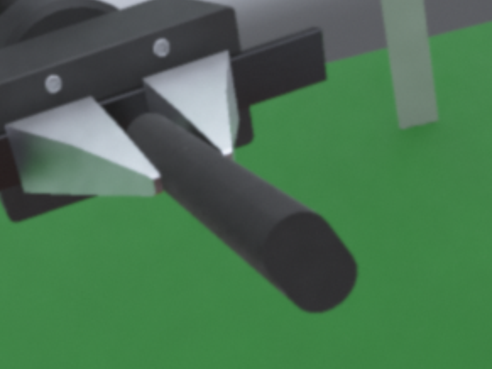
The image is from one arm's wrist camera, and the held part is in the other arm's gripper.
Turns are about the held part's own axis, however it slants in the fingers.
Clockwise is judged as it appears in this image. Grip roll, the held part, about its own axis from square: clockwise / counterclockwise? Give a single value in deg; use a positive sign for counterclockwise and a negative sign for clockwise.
26
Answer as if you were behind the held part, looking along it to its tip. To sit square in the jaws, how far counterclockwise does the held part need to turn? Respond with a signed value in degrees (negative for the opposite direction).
26
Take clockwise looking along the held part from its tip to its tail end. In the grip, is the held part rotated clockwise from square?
no
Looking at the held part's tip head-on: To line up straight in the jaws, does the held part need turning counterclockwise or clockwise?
clockwise
